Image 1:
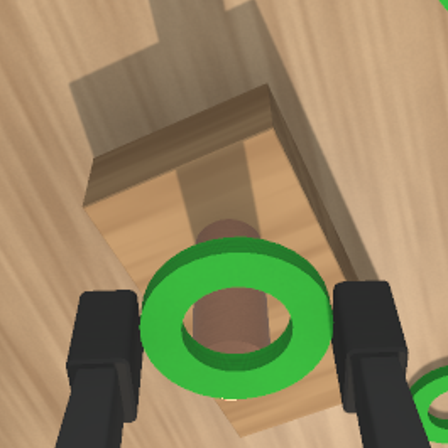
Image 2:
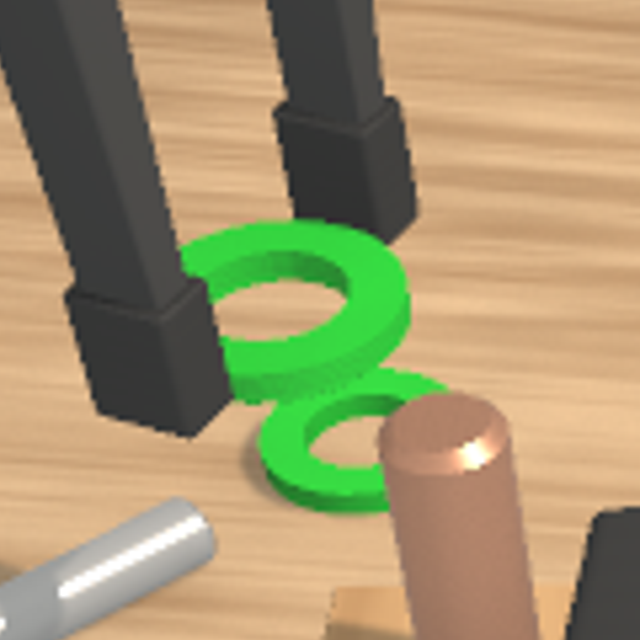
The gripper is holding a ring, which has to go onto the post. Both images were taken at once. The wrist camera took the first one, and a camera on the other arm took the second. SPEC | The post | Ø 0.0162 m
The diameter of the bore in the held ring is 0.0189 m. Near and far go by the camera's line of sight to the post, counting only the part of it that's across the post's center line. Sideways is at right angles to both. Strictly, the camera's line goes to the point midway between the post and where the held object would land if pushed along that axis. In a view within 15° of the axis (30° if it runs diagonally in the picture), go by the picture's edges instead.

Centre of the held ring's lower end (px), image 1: (236, 313)
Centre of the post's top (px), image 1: (232, 378)
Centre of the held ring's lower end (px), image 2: (277, 324)
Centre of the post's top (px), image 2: (441, 421)
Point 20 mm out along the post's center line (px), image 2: (418, 292)
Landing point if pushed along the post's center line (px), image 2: (287, 372)
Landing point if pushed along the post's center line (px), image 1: (235, 287)
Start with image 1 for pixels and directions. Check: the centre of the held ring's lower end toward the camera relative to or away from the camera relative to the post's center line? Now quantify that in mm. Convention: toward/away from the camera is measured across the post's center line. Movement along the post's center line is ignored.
Toward, 22.7 mm
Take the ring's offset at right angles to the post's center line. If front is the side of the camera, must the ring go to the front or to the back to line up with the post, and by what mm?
To the back, 22.7 mm.
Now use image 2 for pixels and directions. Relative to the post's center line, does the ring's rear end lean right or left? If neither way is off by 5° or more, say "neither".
neither
